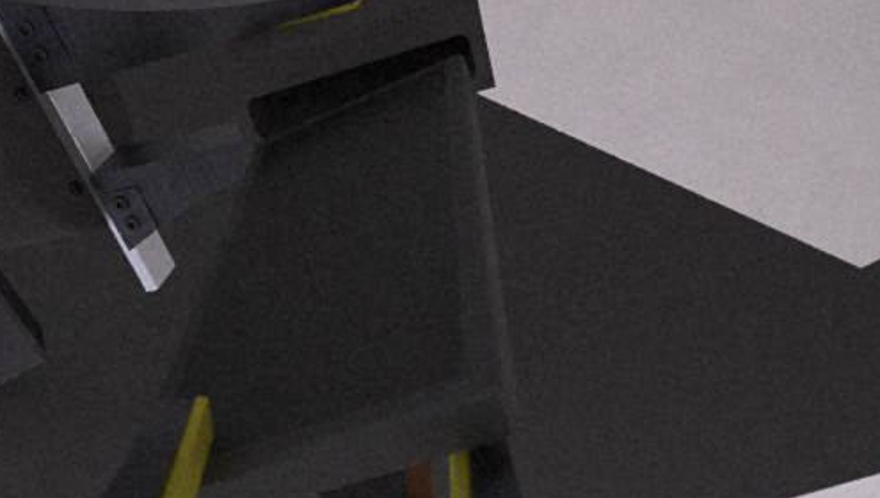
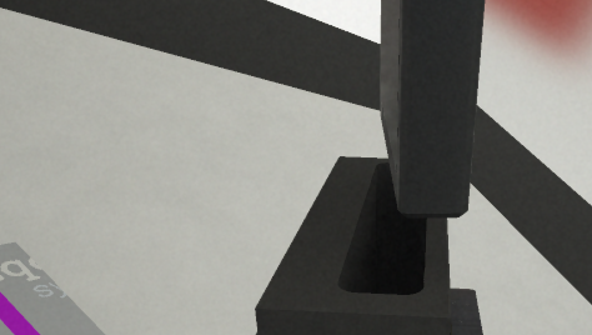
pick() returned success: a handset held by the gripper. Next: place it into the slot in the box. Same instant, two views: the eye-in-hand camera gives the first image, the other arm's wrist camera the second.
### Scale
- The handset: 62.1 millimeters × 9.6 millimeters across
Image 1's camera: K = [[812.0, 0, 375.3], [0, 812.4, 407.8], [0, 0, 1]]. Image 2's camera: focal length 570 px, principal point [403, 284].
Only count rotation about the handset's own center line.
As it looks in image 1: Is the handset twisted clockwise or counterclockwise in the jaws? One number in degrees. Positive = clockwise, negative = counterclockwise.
-26
